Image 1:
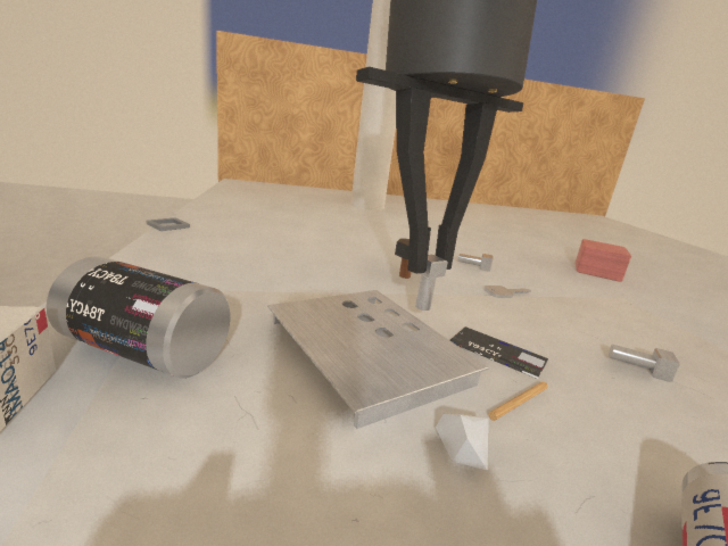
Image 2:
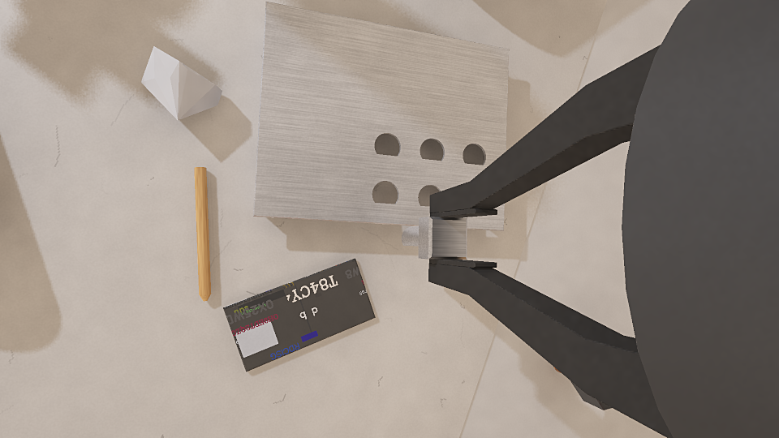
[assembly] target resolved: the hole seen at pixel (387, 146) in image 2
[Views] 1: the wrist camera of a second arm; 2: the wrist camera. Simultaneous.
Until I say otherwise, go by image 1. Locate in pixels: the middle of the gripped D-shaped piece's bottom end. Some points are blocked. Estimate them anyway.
(422, 307)
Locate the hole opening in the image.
(384, 332)
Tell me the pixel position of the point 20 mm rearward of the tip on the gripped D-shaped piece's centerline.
(427, 281)
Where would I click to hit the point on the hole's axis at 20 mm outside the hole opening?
(388, 304)
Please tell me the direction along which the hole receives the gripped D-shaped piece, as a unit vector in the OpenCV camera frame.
[-0.12, 0.93, 0.34]
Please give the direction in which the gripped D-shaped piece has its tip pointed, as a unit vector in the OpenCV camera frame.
[-0.12, 0.93, 0.34]
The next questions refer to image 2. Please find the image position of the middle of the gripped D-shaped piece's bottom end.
(413, 238)
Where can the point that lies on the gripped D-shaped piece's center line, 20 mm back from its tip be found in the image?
(430, 238)
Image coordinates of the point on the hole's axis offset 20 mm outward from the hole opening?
(402, 137)
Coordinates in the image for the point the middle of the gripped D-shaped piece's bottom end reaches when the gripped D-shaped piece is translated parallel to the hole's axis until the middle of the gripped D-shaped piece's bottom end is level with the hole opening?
(408, 238)
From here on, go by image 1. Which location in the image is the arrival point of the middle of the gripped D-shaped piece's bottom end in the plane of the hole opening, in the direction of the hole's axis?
(421, 314)
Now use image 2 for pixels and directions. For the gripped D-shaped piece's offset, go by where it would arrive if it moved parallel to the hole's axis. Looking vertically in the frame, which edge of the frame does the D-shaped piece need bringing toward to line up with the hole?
The top edge
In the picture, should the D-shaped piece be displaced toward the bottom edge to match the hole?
No
